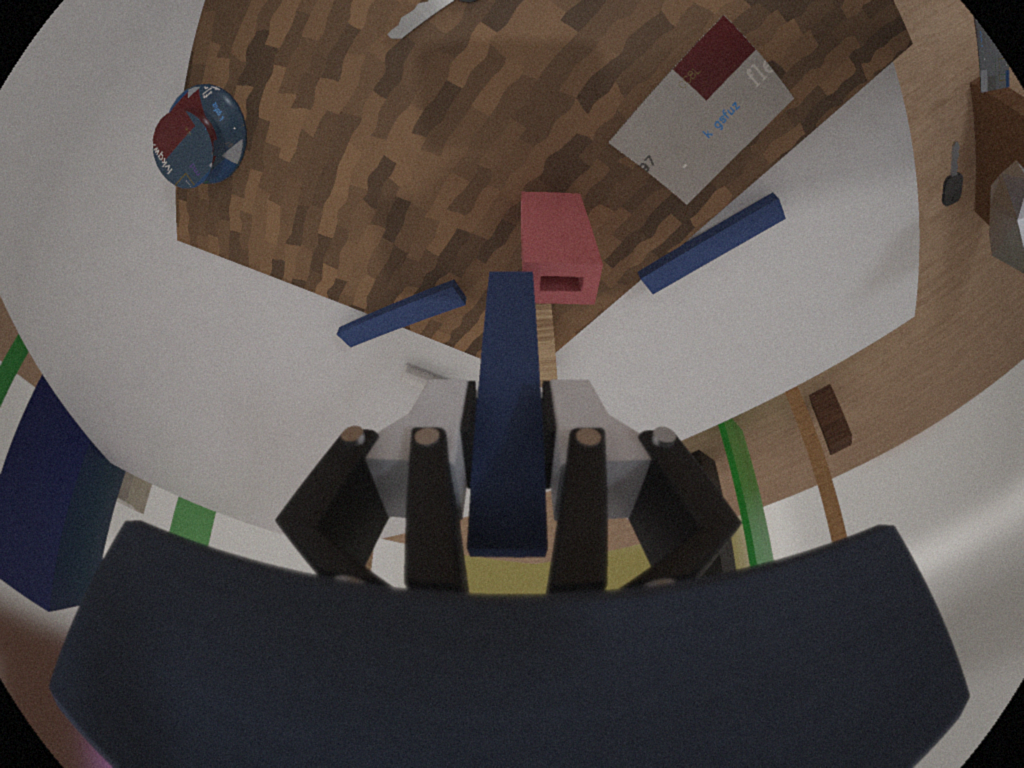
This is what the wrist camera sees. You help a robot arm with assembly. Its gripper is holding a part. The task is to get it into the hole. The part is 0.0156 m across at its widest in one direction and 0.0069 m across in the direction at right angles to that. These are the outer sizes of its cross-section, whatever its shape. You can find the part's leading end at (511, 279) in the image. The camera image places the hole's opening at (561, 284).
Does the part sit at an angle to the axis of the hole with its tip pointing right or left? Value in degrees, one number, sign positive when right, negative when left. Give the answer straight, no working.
0
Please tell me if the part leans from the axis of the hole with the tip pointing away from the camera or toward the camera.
away
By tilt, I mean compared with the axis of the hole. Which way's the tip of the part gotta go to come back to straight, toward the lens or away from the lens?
Toward
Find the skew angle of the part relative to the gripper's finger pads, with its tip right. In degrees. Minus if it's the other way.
0
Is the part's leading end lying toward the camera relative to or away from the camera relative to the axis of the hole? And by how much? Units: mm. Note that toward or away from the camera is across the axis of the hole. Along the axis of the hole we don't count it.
toward, 5 mm
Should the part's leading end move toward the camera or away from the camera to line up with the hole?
away
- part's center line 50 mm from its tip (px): (509, 383)
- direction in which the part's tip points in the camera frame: [0.01, -0.76, 0.65]
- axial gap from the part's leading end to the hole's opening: 2 mm
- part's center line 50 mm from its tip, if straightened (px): (510, 393)
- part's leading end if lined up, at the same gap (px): (561, 286)
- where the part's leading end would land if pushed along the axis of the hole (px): (511, 276)
